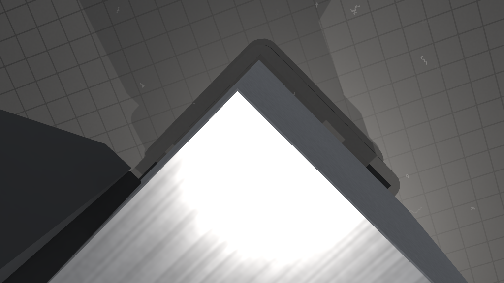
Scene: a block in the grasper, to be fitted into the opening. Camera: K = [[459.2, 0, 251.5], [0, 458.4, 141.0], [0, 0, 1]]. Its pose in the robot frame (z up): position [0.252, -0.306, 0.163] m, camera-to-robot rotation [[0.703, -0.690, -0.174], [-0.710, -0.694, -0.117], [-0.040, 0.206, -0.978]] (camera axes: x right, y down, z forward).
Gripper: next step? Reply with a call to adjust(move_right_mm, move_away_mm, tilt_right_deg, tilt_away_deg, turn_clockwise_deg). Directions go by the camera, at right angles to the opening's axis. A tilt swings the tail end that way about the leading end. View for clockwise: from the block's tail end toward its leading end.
adjust(-0.1, -0.2, 0, 0, 0)
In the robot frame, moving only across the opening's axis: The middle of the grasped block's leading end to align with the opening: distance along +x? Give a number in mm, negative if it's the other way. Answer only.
0.1
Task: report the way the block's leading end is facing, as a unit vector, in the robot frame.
[0.00, 0.00, -1.00]
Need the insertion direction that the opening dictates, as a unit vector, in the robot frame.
[0.00, 0.00, -1.00]
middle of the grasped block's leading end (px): x=259, y=208
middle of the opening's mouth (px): x=260, y=184
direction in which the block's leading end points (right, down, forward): [0.04, -0.21, 0.98]
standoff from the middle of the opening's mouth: 20.1 mm
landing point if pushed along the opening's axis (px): x=260, y=185
